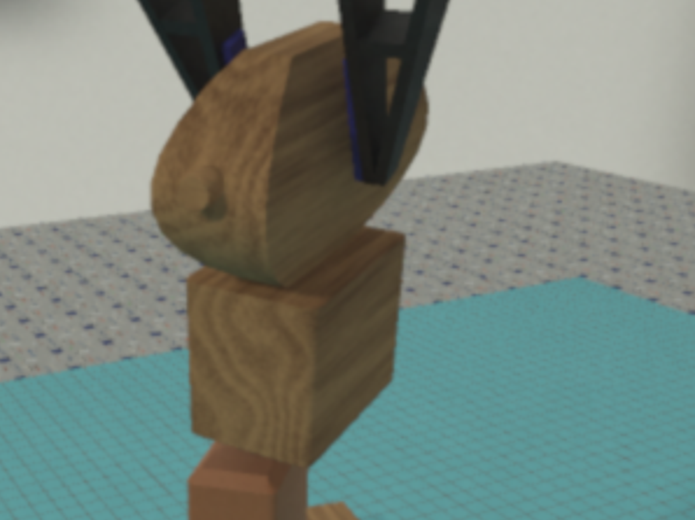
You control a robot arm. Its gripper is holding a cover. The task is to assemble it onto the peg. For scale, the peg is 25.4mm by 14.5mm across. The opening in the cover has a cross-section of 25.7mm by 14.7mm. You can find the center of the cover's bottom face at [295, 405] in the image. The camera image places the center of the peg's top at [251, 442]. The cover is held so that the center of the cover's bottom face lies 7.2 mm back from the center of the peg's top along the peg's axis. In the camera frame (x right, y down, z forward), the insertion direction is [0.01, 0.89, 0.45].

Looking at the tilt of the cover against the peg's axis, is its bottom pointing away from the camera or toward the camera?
away
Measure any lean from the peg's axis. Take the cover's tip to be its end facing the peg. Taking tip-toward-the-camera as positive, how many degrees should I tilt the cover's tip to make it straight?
6.8 degrees
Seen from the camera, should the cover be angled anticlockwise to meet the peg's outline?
Yes
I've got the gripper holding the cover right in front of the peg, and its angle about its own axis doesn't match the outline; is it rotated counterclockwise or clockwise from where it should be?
It's rotated 14.1° clockwise from where it should be.
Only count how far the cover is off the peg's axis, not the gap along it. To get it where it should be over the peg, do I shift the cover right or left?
left
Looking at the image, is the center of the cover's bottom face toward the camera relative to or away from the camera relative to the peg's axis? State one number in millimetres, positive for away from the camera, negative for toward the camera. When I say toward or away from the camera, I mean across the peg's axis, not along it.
-1.2
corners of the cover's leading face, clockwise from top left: [187, 433], [284, 350], [395, 378], [309, 471]
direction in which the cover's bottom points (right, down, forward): [0.02, 0.83, 0.55]
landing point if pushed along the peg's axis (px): [294, 446]
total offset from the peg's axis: 7.1 mm
